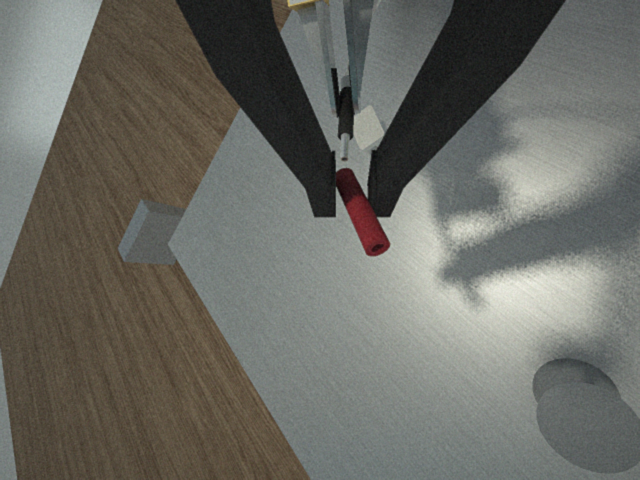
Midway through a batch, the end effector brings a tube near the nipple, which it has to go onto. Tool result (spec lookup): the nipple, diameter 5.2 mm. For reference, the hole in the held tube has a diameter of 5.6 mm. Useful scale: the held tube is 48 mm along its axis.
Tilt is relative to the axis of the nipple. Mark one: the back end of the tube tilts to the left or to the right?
right

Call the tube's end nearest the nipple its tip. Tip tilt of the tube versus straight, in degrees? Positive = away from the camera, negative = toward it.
+15°

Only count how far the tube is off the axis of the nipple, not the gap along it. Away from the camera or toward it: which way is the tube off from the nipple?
toward
